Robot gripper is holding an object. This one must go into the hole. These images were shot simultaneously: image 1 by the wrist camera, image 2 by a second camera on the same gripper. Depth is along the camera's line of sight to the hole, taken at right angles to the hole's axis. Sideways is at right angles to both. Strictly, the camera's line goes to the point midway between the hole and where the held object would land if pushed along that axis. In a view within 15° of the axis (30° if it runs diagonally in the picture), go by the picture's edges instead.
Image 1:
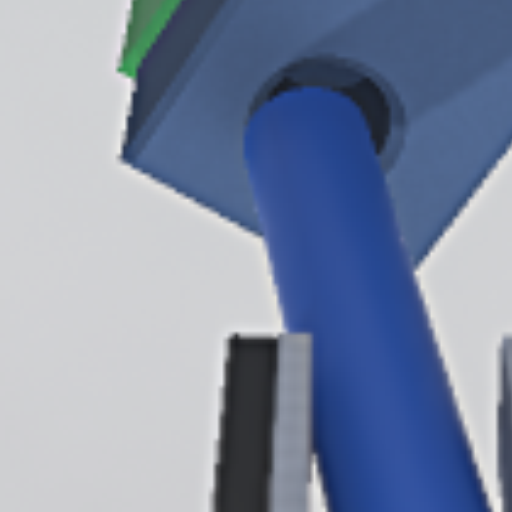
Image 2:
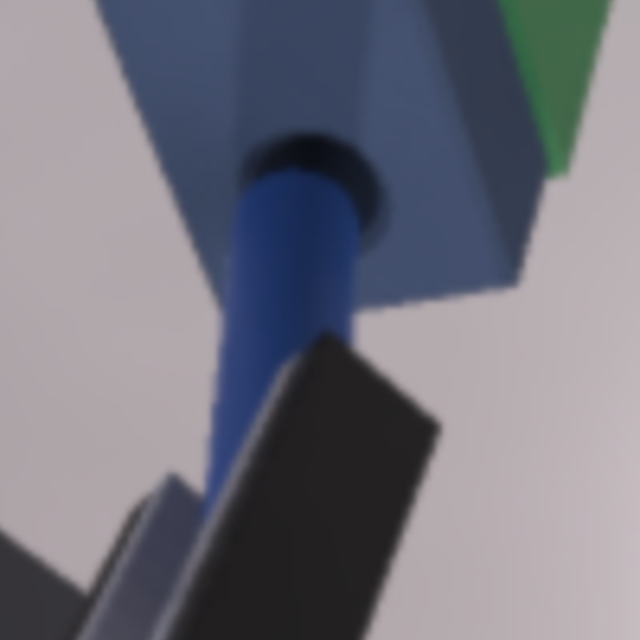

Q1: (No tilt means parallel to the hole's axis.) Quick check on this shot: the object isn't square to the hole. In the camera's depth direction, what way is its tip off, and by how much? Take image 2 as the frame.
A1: Away from the camera, 6°
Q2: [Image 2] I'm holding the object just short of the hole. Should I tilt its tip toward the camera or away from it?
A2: Toward the camera.
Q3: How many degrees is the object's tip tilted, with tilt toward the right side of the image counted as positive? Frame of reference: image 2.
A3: -10°
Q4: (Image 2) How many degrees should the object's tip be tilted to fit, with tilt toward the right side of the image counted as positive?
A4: 10°
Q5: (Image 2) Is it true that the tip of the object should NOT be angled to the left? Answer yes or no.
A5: yes
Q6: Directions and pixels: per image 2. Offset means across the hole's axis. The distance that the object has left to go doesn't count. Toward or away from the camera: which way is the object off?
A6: Away from the camera
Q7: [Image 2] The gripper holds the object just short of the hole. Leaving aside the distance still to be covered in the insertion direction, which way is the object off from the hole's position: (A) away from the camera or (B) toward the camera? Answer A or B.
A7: A
